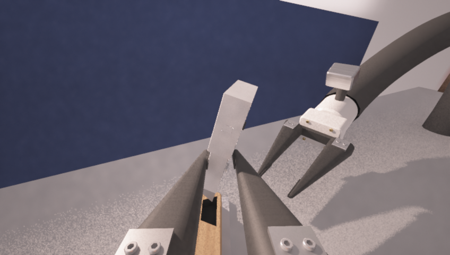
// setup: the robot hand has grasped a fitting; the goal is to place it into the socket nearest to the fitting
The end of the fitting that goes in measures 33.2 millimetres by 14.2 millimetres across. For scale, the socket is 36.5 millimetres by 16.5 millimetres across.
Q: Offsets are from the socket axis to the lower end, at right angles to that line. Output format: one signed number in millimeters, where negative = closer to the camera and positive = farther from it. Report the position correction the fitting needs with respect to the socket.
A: -6.2

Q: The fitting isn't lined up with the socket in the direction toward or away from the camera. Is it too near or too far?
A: Too far

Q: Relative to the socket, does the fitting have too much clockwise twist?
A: Yes.

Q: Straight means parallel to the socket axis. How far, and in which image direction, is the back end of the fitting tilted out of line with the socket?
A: 11° to the right
